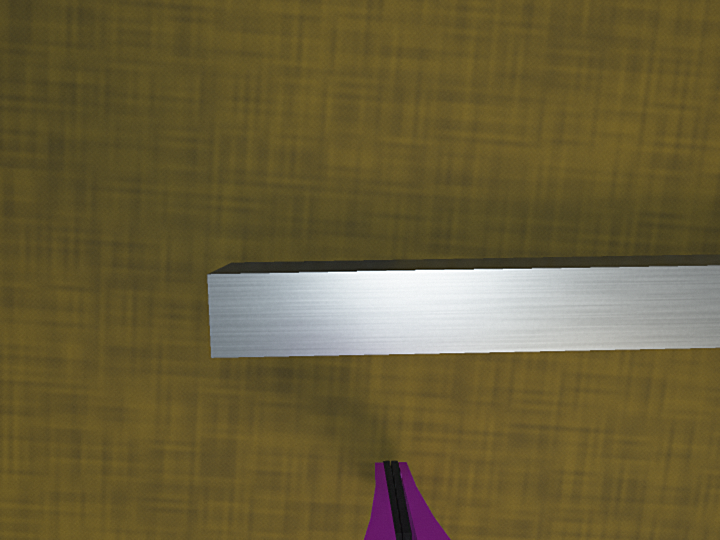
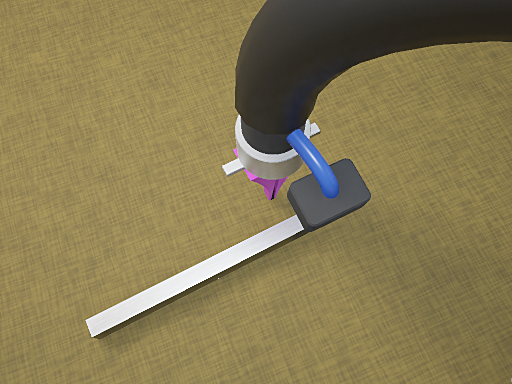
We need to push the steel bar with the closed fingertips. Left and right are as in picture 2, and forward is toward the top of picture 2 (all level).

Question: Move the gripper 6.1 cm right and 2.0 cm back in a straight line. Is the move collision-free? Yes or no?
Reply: No
